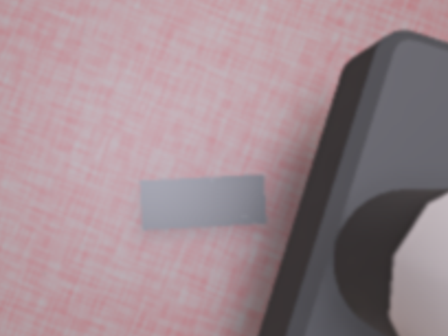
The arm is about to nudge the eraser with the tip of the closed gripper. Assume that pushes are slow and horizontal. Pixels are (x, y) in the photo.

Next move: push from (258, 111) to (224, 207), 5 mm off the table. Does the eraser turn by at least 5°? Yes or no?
Yes
